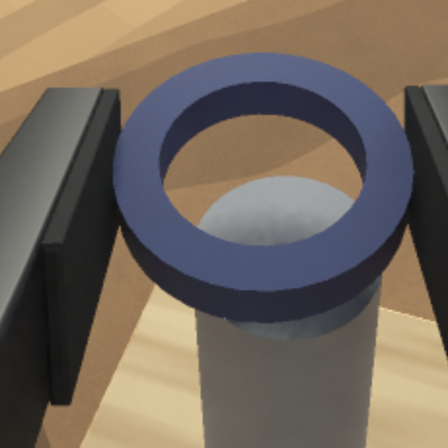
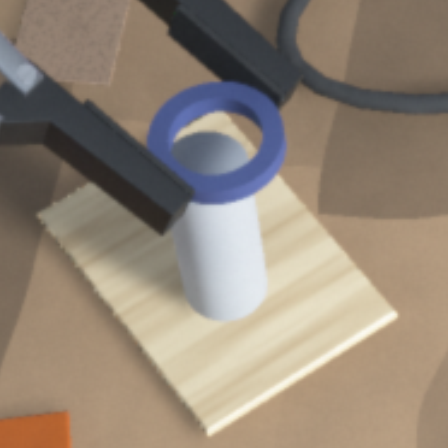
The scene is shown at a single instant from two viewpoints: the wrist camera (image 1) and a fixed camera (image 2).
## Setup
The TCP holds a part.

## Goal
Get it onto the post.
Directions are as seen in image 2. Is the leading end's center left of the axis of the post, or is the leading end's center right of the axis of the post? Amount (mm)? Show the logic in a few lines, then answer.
Leading end at [218, 149], post at [204, 167]
Gap along the axis ≈ 6.8 mm
Pushed straight on, it lands at [221, 166]
Its miss has a component of 16.8 px right
Scale that way ≈ 4.1 px/mm
Offset = 16.8 / 4.1 = 4.1 mm
Final answer: right, 4.1 mm

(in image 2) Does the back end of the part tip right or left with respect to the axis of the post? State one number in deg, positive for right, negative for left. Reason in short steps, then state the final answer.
Leading end at [218, 149]
10 mm back along its center line: [213, 124]
If it were straight, that would be at [214, 125]
The difference has a component of 0.9 px left
At about 4.2 px/mm, that's 0.9 / 4.2 = 0.2 mm
Its back end leans asin(0.2 / 10) = 1° that way, so its leading end points right
Final answer: -1
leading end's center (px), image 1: [262, 189]
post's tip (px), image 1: [286, 251]
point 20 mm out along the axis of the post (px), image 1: [288, 126]
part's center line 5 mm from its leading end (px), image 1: [262, 160]
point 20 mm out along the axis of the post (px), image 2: [195, 118]
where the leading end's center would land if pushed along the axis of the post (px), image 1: [263, 229]

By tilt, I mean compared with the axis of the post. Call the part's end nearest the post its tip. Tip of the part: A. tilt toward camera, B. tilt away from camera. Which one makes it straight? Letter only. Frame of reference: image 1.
A

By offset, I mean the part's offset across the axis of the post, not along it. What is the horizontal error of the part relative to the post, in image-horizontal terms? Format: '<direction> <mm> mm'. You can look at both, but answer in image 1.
left 2.8 mm

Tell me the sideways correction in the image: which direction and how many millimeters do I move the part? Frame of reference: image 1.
Right, 2.8 mm
